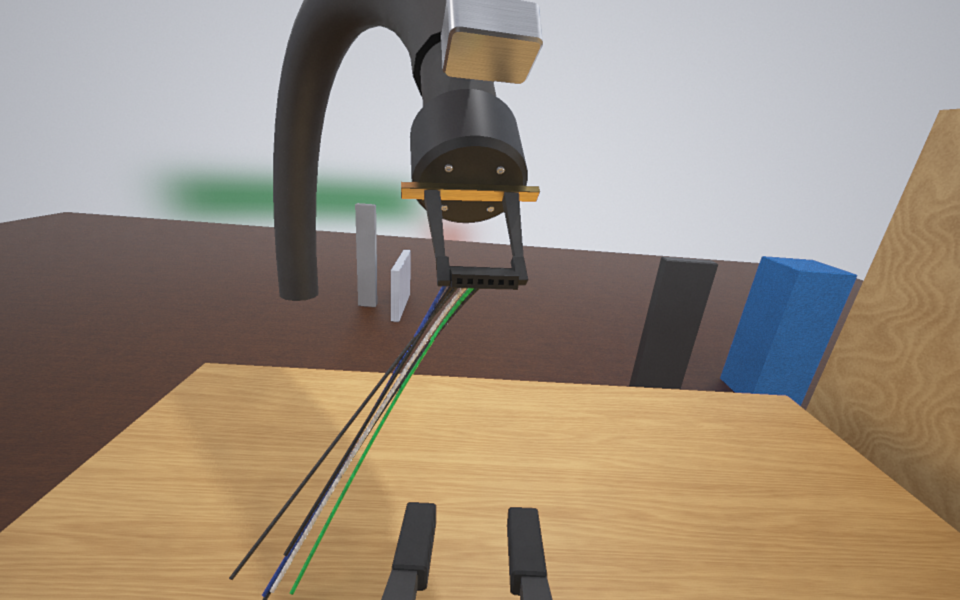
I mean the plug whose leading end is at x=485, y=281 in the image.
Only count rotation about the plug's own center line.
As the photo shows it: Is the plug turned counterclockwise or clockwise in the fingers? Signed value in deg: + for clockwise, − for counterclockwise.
2
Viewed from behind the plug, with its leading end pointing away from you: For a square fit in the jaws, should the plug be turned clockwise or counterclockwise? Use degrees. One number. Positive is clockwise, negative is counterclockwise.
2
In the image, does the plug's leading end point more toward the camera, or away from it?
toward
